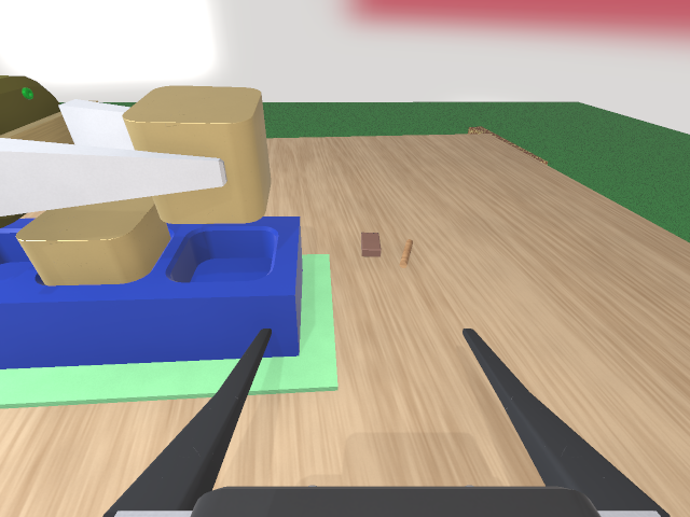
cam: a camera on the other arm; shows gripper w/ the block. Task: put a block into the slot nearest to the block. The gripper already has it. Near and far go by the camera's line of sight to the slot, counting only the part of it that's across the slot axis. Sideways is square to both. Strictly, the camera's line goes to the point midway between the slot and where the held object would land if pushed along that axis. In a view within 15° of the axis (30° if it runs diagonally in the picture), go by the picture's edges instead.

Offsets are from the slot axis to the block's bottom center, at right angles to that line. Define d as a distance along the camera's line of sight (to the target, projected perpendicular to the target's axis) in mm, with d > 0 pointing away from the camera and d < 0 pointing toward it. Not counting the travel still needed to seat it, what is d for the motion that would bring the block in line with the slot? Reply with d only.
-5.5

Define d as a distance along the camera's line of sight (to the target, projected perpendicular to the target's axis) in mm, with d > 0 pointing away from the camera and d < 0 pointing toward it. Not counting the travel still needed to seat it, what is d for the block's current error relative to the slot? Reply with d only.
5.5

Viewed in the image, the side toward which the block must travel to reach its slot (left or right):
Left

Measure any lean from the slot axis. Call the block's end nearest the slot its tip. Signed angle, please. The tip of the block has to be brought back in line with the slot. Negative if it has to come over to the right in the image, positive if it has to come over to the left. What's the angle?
2°

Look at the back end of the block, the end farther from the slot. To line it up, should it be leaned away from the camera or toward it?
Away

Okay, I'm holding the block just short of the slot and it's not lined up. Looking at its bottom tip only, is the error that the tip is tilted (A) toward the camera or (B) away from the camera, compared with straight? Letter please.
B

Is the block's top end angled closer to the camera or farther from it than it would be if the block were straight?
It's angled closer to the camera.
